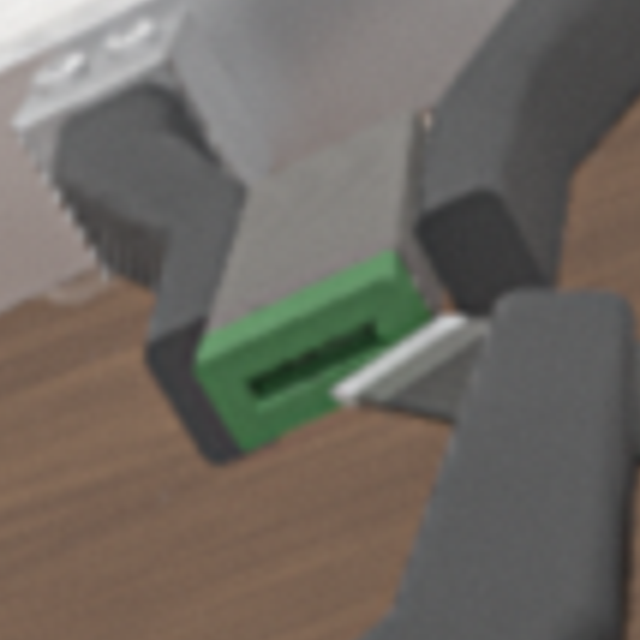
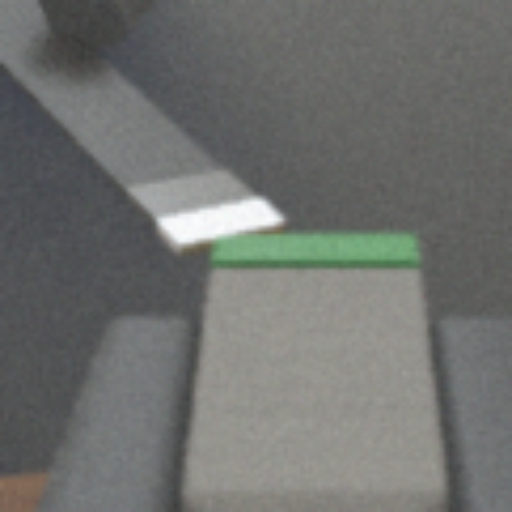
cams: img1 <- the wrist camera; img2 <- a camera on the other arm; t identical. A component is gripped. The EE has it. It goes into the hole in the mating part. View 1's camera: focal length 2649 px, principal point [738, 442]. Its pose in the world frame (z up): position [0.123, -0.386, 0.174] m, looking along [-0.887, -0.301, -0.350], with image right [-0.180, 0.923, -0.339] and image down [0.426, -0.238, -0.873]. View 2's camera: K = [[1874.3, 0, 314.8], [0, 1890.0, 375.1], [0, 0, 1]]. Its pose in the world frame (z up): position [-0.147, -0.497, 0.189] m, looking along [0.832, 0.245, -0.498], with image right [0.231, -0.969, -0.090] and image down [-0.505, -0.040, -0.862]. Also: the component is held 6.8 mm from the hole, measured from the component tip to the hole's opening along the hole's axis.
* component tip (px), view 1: [392, 359]
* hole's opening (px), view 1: [315, 364]
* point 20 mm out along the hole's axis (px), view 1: [289, 495]
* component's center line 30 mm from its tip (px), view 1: [578, 390]
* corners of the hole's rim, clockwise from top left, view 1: [246, 383], [372, 324], [385, 346], [259, 404]
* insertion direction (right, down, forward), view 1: [-0.07, -0.41, 0.91]
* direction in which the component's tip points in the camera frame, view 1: [-0.45, -0.08, 0.89]
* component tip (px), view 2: [232, 238]
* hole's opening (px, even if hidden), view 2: [315, 278]
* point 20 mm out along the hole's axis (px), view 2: [315, 181]
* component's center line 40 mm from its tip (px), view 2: [39, 51]
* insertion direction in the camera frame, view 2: [0.00, 0.44, -0.90]
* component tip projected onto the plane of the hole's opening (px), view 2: [228, 273]
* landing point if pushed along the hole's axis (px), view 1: [398, 320]

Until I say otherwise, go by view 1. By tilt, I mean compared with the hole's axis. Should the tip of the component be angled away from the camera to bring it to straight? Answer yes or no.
no

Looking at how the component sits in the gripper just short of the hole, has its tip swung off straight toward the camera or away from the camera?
Its tip has swung 23° away from the camera.

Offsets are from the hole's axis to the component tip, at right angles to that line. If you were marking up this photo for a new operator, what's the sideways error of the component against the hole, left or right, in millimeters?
Right, 4.8 mm

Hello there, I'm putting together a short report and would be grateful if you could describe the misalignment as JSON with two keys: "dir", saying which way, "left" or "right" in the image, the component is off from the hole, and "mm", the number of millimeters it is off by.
{"dir": "right", "mm": 4.8}

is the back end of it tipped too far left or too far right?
right

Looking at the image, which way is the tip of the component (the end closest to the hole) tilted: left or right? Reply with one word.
left

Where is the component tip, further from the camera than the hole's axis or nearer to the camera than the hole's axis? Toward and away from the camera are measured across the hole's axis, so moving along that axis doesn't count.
nearer

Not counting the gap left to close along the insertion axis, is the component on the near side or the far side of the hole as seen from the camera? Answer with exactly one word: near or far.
near

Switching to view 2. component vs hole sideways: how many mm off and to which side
6.3 mm, left

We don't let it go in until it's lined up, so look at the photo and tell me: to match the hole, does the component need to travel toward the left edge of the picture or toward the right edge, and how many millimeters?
Toward the right edge, 6.3 mm
